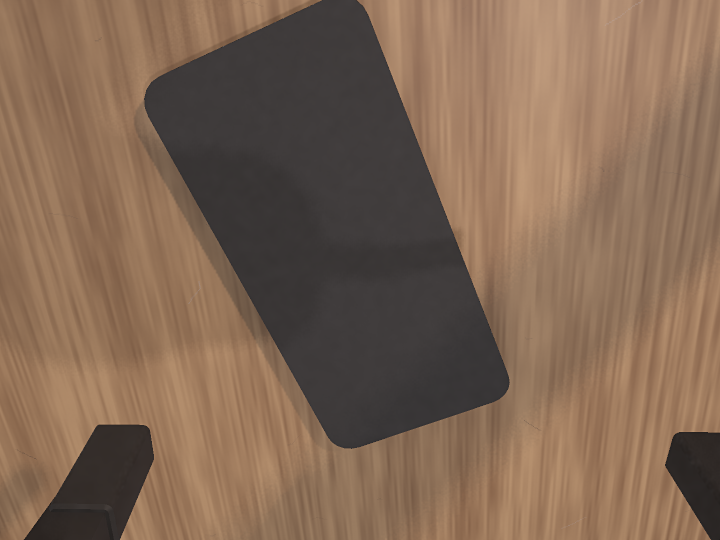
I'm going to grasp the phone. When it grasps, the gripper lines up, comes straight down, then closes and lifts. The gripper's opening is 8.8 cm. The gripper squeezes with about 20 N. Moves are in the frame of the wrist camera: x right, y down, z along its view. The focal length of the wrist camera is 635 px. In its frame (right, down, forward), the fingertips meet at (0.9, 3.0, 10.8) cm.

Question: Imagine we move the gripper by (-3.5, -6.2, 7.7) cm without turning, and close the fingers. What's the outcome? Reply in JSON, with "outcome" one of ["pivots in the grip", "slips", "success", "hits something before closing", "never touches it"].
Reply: {"outcome": "hits something before closing"}
